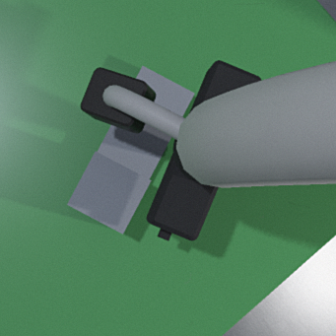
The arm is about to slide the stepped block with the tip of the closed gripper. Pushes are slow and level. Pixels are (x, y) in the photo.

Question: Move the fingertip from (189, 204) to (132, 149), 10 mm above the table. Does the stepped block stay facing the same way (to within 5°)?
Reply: No.
